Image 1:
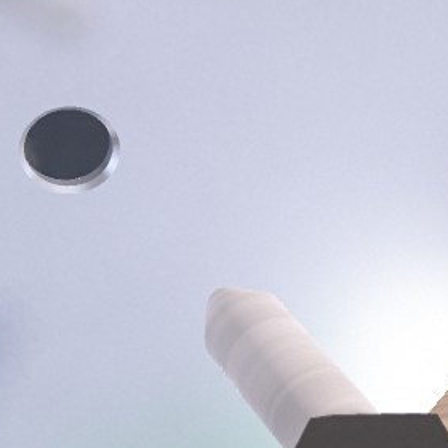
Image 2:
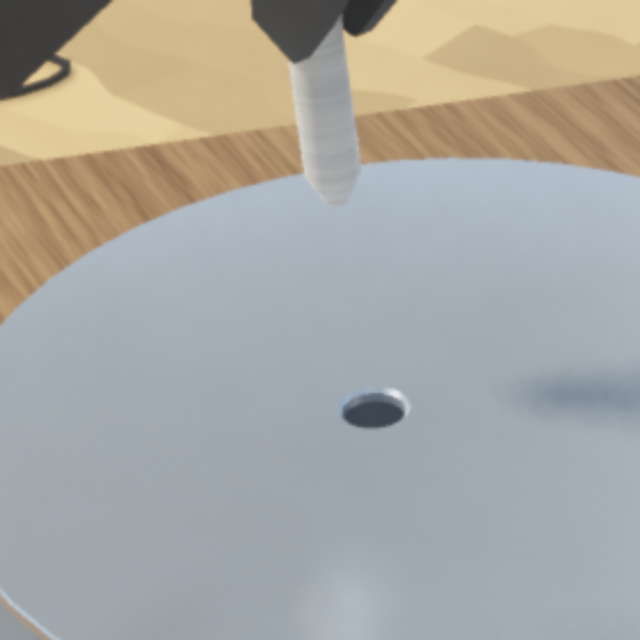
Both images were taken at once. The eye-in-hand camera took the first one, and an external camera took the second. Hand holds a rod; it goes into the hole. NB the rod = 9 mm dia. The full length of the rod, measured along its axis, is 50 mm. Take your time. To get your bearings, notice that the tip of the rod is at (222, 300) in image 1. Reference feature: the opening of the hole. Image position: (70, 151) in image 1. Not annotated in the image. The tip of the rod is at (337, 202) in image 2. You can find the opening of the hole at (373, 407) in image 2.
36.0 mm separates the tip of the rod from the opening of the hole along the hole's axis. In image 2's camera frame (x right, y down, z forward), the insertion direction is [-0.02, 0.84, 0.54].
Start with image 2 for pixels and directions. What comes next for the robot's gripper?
Tilt the rod's back end 4.1 deg right and 5.7 deg towards the camera, pivoting on its tip. Shift the rod 4 mm right and 6 mm towards the camera. Then push it straight in.
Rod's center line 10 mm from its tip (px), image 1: (266, 353)
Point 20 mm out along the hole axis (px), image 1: (112, 234)
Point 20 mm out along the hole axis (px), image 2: (368, 306)
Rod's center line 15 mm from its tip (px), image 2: (325, 116)
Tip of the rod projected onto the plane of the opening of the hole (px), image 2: (347, 388)
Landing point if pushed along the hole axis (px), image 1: (130, 142)

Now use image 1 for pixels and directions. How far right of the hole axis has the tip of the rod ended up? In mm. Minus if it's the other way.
+7

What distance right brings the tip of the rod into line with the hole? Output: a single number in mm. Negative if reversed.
-7
